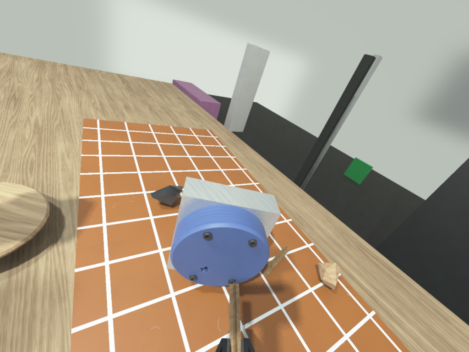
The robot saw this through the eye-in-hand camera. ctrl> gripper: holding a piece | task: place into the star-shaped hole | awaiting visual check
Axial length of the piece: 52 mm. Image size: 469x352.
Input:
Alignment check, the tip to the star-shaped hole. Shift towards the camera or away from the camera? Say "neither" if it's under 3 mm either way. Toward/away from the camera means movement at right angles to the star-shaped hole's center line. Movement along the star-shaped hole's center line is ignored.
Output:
towards

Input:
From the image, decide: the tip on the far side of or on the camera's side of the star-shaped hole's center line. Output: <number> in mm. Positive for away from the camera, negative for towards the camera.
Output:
+9.2

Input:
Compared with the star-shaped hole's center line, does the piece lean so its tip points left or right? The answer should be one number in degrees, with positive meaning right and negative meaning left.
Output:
+3

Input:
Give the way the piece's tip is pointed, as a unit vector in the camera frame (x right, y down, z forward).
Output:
[-0.02, -0.59, 0.81]

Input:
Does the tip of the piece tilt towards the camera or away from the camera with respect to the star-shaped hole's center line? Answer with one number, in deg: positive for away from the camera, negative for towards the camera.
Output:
-3

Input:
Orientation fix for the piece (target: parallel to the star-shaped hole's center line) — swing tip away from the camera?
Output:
yes

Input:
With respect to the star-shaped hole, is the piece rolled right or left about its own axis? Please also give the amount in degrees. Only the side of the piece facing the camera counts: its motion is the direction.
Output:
Unclear from this view: somewhere between 32° left and 10° right. A closer look or another angle would help.

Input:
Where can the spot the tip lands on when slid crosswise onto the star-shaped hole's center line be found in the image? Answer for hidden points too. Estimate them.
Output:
(204, 279)

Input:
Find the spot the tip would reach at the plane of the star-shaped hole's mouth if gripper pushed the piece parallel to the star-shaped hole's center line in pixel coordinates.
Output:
(233, 275)

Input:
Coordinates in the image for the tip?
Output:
(234, 284)

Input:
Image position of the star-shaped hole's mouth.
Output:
(205, 269)

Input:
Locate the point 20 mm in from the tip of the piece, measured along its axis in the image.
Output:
(234, 312)
